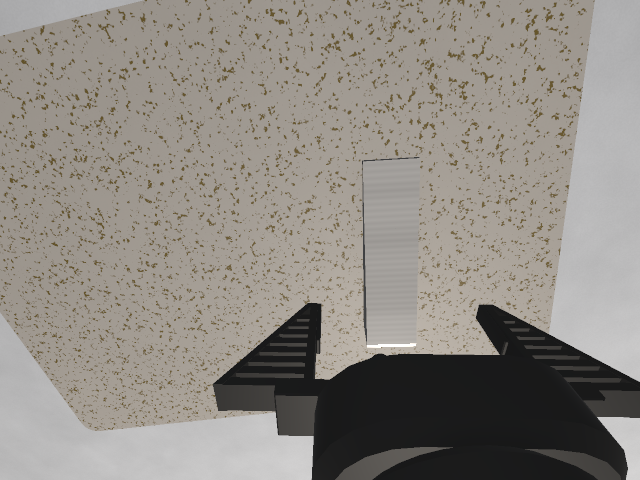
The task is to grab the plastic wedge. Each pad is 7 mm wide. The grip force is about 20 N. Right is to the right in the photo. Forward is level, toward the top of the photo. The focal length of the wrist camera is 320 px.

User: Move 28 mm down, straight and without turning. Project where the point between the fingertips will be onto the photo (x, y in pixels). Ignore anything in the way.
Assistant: (388, 277)

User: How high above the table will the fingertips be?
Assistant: 24 mm

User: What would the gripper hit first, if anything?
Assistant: Nothing

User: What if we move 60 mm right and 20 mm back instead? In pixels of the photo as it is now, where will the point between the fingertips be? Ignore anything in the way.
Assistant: (524, 347)

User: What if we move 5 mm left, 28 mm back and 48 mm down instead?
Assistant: (370, 299)
